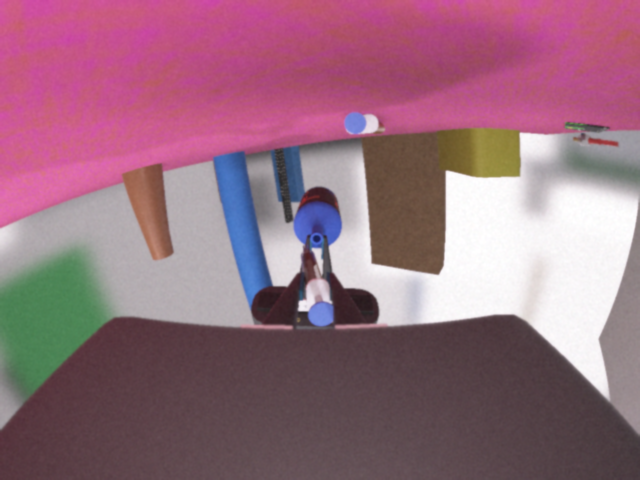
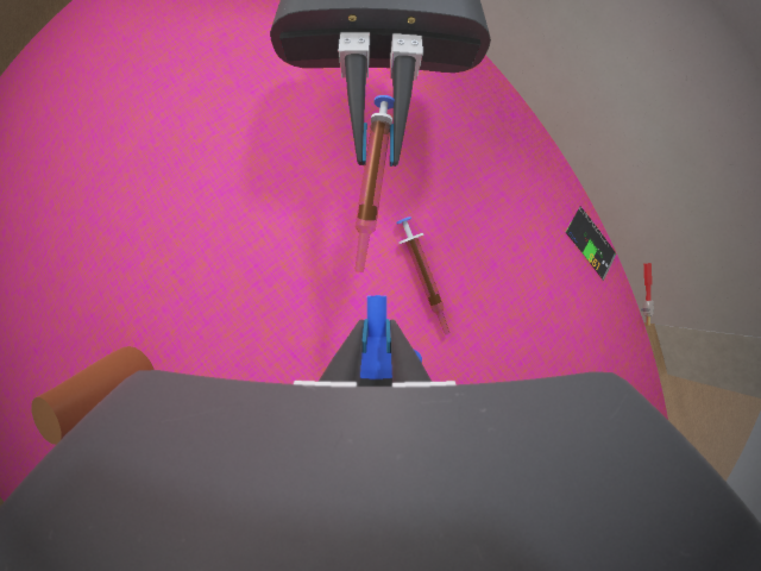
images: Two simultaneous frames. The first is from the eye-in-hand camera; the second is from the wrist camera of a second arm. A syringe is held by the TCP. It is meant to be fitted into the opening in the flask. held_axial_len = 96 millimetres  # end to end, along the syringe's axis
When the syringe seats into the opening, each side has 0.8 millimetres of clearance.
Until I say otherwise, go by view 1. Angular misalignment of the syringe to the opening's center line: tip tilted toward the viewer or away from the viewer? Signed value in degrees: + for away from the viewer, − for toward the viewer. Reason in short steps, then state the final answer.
Tip at (305, 246)
50 mm back along its center line: (311, 272)
If it were straight, that would be at (299, 279)
The difference has a component of 7.8 px toward the viewer
At about 1.44 px/mm, that's 7.8 / 1.44 = 5.4 mm
Its back end leans asin(5.4 / 50) = 6° that way, so its tip points away from the viewer
Answer: 6
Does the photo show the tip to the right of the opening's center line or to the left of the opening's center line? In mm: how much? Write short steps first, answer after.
Tip at (305, 246), opening at (316, 238)
Gap along the axis ≈ 11.9 mm
Pushed straight in, it lands at (306, 240)
Its miss has a component of 10.0 px to the left
Scale that way ≈ 1.24 px/mm
Offset = 10.0 / 1.24 = 8.1 mm
Answer: left, 8.1 mm
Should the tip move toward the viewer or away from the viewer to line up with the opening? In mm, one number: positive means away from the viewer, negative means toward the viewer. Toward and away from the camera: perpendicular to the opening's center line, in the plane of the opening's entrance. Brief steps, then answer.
View 1: tip at (305, 246), opening at (316, 238)
View 2: tip at (359, 271), opening at (376, 296)
Let g be the gap along the axis, d the offset away from view 1's camera, and s the offset to the right in view 1
s ≈ -8.1 mm
In view 1 it looks 6.7 mm out along the axis: 0.37 g + 0.93 d + 0.05 s = 6.7
In view 2 it looks 11.7 mm out along the axis: 1.0 g - 0.09 d - 0.01 s = 11.7
Solving: g = 11.9 mm, d = 2.9 mm
Answer: -2.9
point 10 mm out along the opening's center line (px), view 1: (316, 243)
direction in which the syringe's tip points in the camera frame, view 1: [-0.13, -0.29, 0.95]
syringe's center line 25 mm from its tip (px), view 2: (366, 221)
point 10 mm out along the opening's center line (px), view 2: (376, 275)
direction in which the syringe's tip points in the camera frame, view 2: [-0.13, 0.99, -0.04]
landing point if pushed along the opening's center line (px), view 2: (359, 296)
